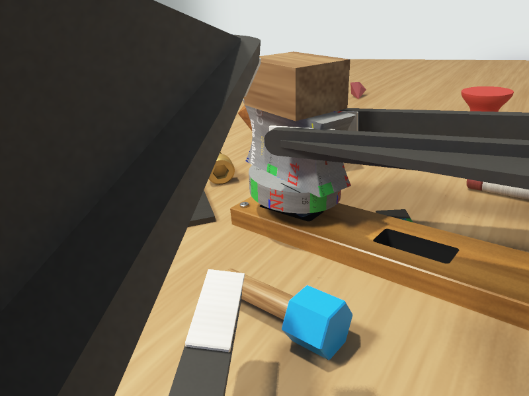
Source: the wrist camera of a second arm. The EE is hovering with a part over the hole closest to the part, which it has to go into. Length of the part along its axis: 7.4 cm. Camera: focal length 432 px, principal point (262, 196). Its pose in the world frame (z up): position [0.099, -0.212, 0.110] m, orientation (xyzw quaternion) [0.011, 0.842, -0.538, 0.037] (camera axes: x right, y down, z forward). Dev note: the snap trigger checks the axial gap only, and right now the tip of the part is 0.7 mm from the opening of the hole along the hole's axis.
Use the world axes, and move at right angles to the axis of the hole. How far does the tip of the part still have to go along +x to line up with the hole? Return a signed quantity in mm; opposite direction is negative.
1.7
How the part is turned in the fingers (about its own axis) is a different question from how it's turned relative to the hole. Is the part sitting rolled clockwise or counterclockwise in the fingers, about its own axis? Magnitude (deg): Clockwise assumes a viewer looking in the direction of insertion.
25° clockwise
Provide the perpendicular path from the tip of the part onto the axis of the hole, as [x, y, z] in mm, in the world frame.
[1.7, -0.4, 0.0]
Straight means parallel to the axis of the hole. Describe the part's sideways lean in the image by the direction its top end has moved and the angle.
Right, 3°
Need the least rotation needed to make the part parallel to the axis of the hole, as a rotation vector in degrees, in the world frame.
[1, 3, 0]
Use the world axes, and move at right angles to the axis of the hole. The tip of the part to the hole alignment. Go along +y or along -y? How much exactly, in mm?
0.4 mm -y
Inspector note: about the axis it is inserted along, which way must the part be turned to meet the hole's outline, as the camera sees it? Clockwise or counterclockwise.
counterclockwise
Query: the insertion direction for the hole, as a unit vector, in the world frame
[0.00, 0.00, -1.00]
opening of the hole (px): (290, 208)
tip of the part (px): (294, 207)
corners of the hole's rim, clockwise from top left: (258, 206), (274, 196), (325, 211), (309, 222)
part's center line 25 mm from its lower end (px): (294, 162)
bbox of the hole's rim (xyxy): [258, 196, 325, 222]
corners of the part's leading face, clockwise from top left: (275, 202), (286, 198), (313, 212), (302, 217)
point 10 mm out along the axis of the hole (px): (289, 190)
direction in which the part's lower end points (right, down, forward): [0.03, 0.90, 0.43]
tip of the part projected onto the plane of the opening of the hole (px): (294, 208)
